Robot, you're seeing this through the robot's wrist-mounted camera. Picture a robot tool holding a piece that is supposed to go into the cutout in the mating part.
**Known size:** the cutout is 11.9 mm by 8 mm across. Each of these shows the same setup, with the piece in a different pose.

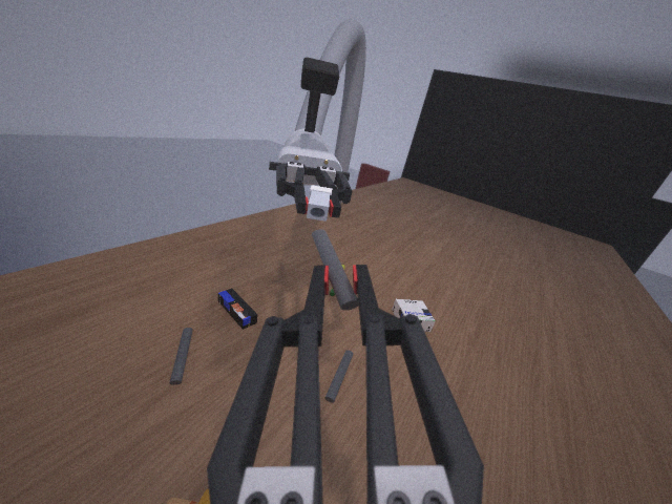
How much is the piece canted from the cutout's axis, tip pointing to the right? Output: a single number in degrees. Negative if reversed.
-17.3
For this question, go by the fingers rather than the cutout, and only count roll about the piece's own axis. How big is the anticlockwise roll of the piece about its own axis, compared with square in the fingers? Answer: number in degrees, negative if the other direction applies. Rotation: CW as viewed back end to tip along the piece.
-1.2
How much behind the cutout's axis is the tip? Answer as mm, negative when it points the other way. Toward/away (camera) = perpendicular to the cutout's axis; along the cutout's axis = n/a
4.6
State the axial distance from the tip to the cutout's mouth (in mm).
27.7

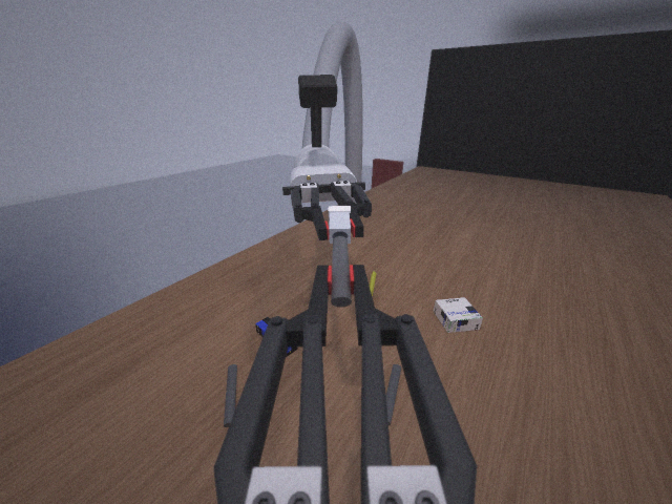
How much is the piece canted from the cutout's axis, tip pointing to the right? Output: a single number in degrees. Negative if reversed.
0.0
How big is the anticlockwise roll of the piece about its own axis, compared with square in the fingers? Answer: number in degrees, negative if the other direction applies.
0.0
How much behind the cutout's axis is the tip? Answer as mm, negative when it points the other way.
0.0
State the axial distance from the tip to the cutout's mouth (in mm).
6.9
